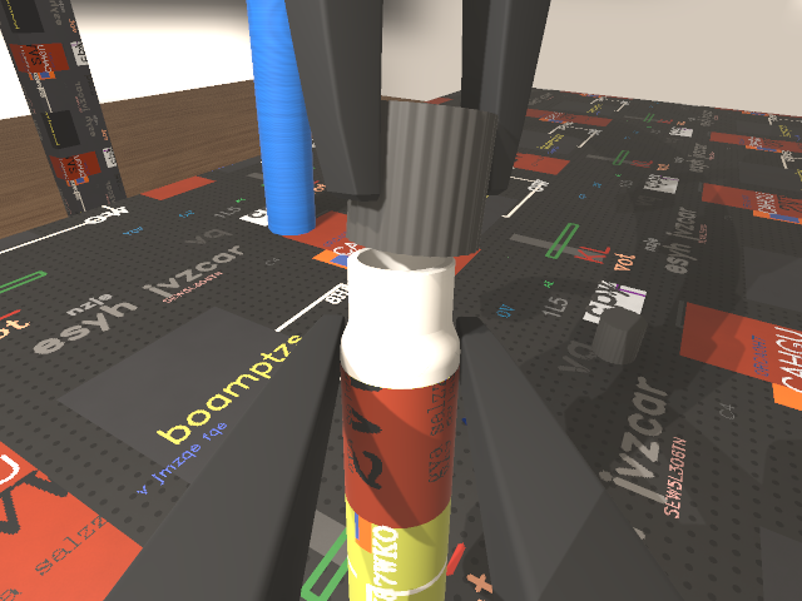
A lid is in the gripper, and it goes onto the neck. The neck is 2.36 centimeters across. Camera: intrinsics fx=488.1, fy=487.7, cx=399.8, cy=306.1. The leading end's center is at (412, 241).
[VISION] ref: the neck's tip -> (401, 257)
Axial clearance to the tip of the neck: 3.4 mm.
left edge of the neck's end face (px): (349, 256)
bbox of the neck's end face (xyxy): [349, 244, 453, 273]
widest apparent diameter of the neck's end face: 104 px
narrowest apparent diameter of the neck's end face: 29 px
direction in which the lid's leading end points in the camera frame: [-0.09, 0.94, 0.32]
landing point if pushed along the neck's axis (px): (412, 256)
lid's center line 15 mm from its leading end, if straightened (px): (413, 170)
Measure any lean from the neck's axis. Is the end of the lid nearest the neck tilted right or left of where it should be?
left
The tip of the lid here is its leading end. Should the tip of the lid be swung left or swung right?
It should be swung right.
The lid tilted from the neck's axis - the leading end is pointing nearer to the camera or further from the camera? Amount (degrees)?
nearer, 3 deg
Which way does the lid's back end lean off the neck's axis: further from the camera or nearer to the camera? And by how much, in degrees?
further, 3 deg
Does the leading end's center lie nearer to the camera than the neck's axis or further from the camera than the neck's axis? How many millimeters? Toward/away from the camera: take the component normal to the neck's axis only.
further, 1.2 mm
